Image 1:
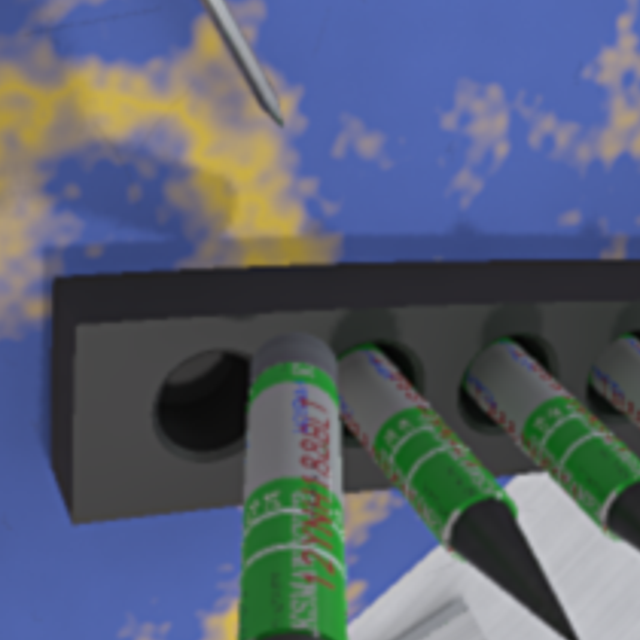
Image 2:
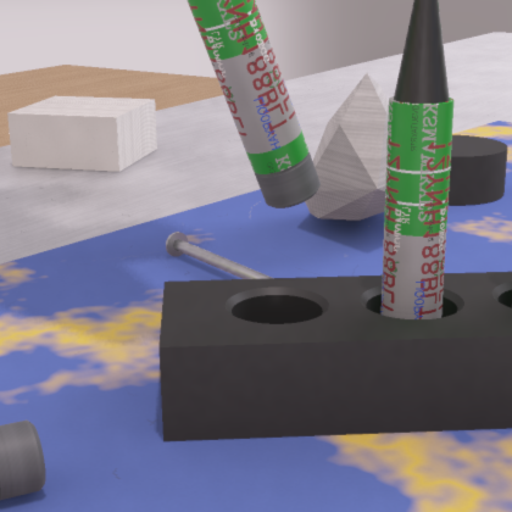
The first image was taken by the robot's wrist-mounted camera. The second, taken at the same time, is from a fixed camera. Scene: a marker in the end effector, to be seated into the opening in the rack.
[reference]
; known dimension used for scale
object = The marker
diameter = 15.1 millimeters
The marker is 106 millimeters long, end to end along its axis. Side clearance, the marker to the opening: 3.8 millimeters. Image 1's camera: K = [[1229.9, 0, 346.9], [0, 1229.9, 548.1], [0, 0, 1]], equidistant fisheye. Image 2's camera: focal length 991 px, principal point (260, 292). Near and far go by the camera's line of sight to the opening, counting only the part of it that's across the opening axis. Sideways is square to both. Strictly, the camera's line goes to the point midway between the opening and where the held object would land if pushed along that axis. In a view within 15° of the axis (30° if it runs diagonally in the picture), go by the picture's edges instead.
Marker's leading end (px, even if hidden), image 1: (294, 365)
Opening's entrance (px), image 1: (214, 407)
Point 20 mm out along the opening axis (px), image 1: (246, 458)
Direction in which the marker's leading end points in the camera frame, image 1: [-0.03, -0.66, 0.75]
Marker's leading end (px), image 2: (294, 195)
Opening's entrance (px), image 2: (277, 304)
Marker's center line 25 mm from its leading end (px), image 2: (261, 108)
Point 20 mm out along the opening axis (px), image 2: (276, 227)
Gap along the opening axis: 22.6 mm
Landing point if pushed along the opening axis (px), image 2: (293, 277)
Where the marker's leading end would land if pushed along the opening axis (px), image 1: (253, 313)
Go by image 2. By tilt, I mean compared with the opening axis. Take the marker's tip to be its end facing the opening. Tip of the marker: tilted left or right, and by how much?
Right by 19°
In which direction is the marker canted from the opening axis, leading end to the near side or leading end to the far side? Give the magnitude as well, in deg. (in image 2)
9° to the far side
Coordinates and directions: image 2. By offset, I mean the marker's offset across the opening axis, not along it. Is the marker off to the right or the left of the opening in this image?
The right
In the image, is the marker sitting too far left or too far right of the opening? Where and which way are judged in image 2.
Right
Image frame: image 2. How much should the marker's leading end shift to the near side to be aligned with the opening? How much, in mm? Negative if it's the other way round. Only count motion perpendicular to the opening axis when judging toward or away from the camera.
20.6
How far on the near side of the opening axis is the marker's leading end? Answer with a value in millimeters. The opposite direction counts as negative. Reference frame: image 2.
-20.6
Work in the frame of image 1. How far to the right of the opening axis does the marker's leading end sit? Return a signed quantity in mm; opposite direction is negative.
16.6
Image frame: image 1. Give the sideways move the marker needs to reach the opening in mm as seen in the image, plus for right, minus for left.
-16.6 mm
